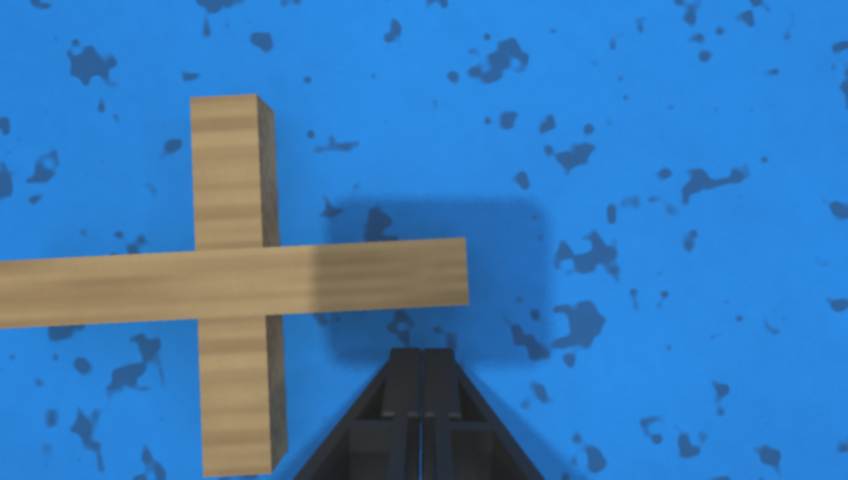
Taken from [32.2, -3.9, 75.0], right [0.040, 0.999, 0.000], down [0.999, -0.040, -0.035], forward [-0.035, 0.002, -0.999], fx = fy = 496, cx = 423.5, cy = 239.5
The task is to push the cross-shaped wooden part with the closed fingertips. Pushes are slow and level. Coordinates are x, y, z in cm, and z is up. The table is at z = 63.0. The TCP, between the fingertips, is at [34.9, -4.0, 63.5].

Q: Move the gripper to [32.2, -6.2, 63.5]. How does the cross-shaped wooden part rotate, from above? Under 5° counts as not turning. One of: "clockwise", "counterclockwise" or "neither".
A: counterclockwise

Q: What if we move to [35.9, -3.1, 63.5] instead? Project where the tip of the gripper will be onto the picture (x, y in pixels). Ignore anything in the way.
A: [462, 417]
